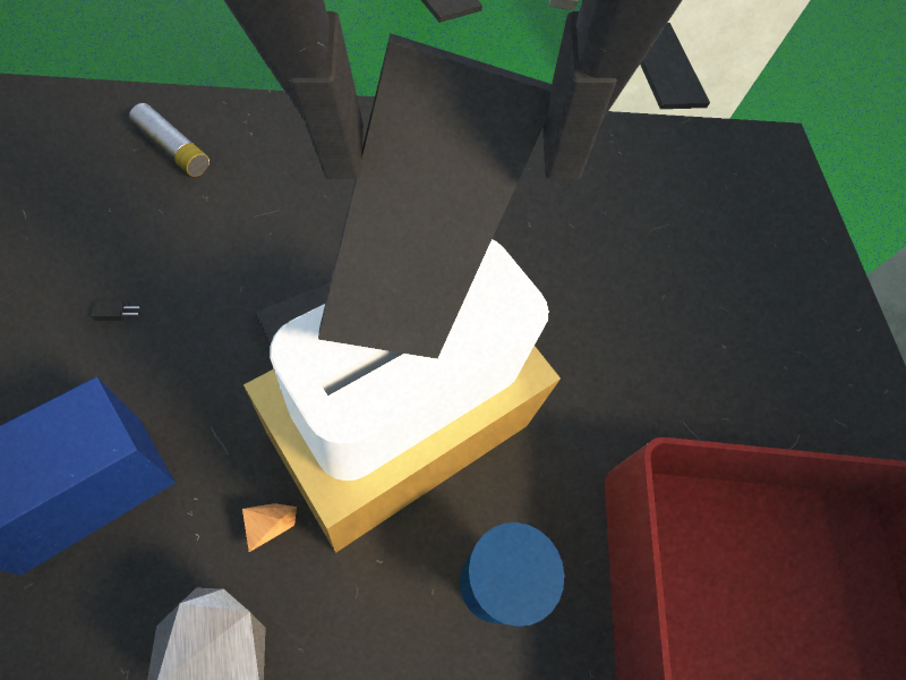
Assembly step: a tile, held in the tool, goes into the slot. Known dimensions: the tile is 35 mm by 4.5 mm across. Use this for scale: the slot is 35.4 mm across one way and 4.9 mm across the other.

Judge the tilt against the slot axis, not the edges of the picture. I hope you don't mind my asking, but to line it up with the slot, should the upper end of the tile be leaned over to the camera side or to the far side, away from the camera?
Camera side
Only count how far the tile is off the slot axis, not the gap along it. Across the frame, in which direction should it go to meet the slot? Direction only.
left
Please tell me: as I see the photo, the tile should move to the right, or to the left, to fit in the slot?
To the left
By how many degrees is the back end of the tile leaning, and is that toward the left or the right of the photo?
12°, toward the right.
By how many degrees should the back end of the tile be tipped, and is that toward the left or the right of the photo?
12°, toward the left.
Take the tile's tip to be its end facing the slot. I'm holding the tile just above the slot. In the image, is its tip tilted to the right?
No
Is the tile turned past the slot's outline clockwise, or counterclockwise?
clockwise
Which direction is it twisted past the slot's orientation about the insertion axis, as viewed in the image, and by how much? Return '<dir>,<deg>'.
clockwise,34
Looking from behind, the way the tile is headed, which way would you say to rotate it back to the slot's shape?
Counterclockwise.
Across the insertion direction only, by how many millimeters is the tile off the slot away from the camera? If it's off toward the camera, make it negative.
+0.7 mm
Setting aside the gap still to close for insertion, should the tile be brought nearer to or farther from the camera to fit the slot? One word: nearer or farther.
nearer
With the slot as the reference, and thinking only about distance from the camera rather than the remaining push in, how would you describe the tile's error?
Further from the camera than the target
